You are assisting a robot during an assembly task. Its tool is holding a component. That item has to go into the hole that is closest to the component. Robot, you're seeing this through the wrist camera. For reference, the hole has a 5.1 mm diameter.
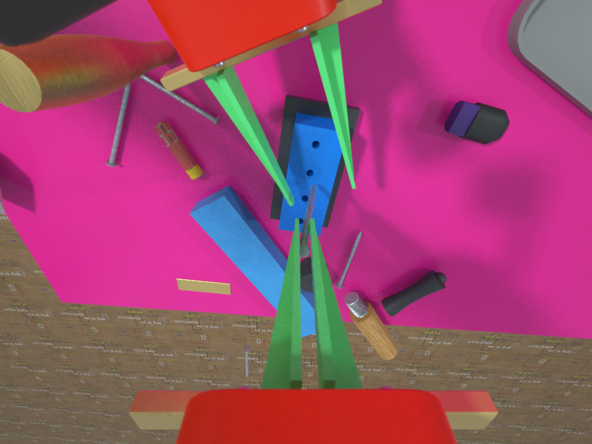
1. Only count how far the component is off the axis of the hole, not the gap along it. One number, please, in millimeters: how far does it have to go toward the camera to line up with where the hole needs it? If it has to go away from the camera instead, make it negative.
+6 mm
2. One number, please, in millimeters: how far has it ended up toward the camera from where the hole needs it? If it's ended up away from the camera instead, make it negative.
-6 mm
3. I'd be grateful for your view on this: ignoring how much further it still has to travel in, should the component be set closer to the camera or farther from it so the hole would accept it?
closer
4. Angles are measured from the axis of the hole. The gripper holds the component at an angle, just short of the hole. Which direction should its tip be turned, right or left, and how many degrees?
Left, 5 degrees
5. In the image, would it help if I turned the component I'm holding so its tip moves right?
No
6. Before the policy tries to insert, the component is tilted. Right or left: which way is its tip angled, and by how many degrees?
Right, 5 degrees
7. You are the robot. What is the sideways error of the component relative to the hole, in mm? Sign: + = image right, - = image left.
+3 mm
